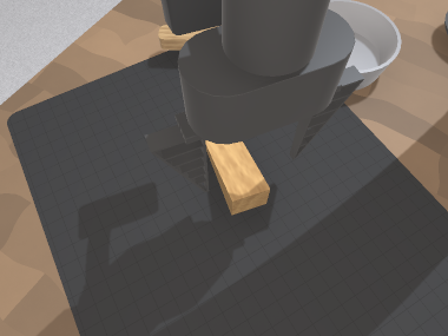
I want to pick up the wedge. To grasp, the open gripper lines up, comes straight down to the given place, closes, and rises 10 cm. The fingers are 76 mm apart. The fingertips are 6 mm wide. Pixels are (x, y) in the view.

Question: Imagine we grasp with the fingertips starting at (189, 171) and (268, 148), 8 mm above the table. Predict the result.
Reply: It's held firmly, and lifts cleanly.
